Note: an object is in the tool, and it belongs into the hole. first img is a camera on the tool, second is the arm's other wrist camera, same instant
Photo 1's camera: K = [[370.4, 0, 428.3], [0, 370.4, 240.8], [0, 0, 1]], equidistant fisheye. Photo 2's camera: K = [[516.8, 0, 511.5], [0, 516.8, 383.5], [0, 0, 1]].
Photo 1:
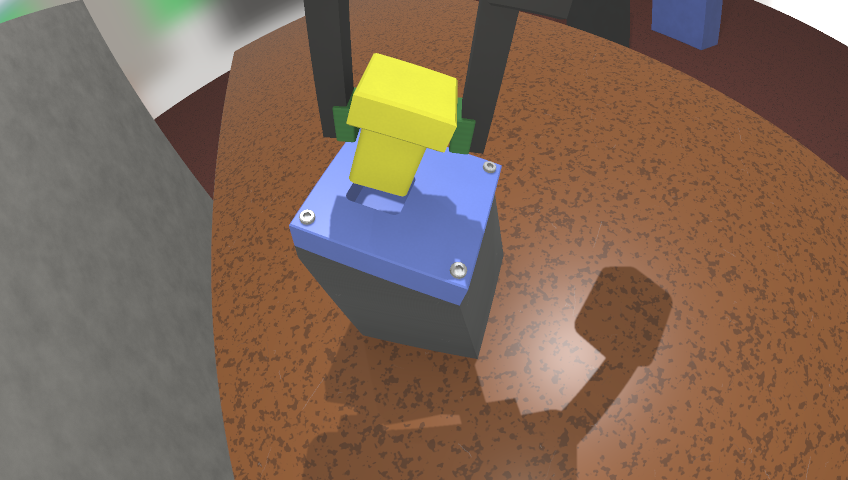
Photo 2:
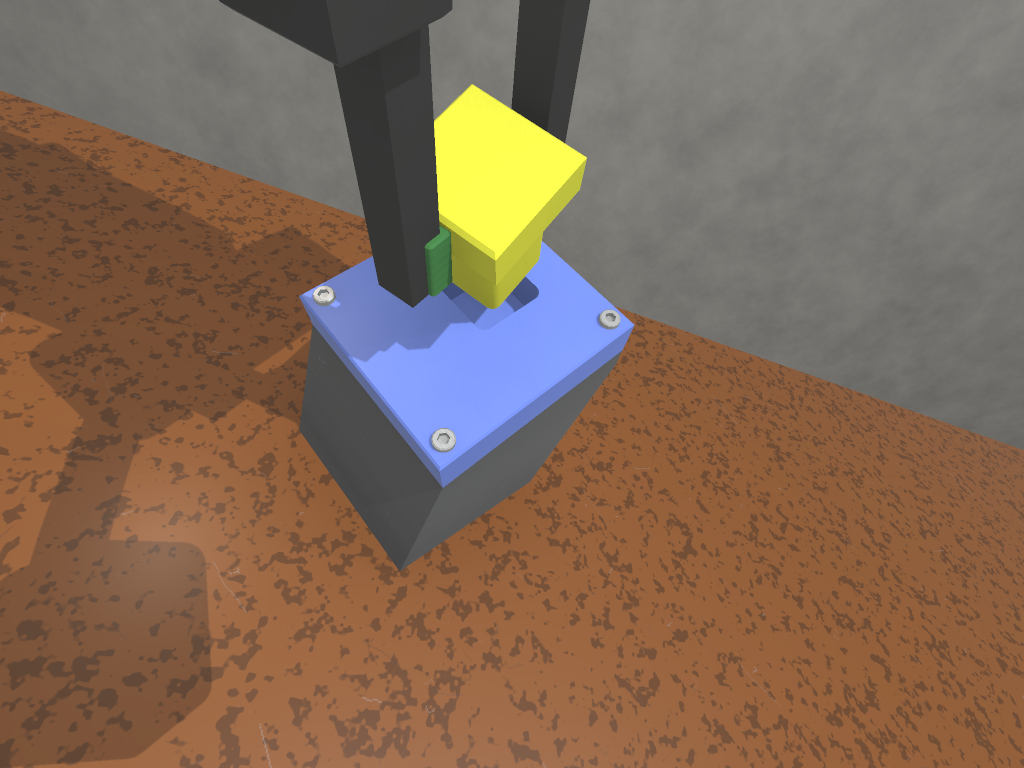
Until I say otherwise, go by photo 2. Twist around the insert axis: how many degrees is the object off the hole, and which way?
12.5°, counterclockwise

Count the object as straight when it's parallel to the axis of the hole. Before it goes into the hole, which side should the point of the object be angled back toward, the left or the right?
It should be angled back toward the left.

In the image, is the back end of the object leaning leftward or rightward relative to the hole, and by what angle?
Leftward, 2.2°

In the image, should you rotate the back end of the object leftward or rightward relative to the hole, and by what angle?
Rightward, 2.2°

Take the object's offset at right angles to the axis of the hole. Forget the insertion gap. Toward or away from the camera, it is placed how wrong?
Too far away from the camera

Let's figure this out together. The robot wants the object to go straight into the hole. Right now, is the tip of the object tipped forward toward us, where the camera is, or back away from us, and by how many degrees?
Back away from us, 11.2 degrees.

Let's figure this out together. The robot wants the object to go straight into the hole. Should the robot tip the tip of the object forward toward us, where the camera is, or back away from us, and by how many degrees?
Forward toward us, 11.2 degrees.
